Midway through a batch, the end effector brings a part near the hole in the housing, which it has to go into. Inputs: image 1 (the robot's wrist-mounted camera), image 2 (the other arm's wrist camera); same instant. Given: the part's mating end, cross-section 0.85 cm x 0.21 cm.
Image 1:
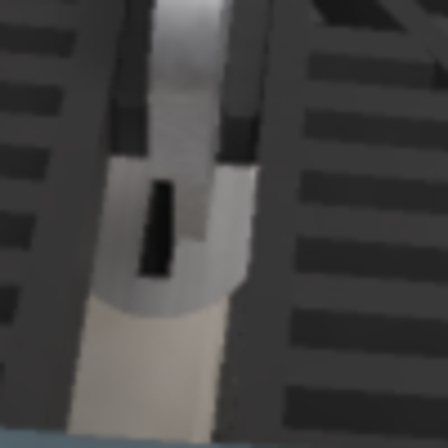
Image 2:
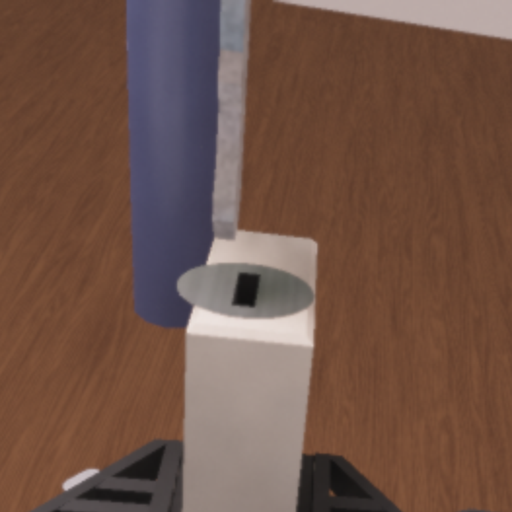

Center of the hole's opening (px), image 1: x=162, y=220
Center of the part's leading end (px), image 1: x=197, y=196
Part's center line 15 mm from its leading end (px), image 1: x=200, y=112
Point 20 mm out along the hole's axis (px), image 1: x=161, y=112
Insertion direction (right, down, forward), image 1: [-0.13, 0.45, 0.88]
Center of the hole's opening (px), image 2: x=246, y=289
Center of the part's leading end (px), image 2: x=225, y=235
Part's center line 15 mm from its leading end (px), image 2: x=232, y=82
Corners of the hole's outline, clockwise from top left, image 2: x=238, y=272, x=260, y=274, x=255, y=308, x=231, y=305
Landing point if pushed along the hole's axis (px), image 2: x=223, y=286
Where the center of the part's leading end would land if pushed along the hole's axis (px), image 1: x=196, y=224
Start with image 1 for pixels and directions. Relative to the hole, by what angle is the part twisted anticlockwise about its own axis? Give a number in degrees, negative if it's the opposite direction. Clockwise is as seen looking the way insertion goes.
0
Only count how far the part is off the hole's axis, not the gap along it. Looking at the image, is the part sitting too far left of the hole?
No
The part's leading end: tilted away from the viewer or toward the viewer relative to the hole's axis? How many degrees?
0 degrees
